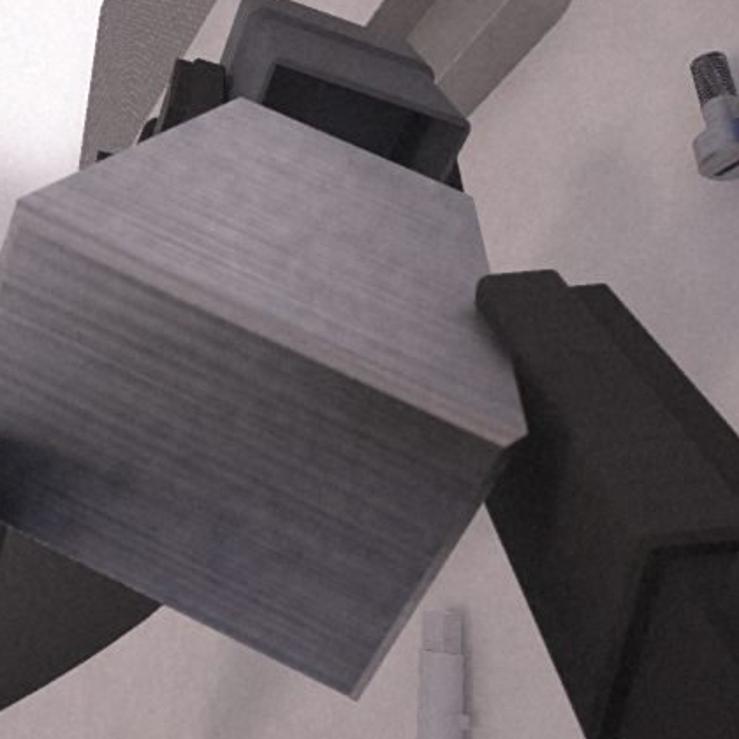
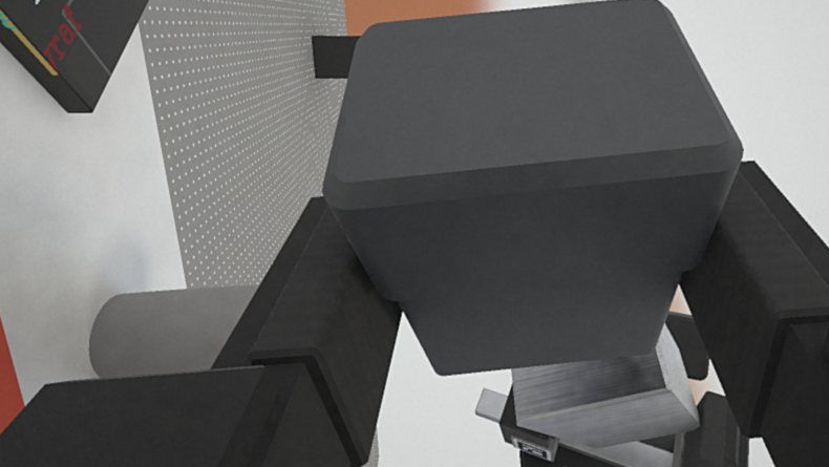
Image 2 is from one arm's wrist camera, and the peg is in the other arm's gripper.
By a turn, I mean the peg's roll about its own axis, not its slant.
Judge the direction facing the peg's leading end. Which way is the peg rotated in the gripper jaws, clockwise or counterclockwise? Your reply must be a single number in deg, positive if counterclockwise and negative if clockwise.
+26
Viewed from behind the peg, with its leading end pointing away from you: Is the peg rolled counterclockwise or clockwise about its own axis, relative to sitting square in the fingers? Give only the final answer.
clockwise
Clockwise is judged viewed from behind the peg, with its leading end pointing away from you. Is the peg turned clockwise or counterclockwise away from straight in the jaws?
clockwise
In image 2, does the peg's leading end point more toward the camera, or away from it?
toward
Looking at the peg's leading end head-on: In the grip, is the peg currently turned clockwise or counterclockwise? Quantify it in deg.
counterclockwise, 26°
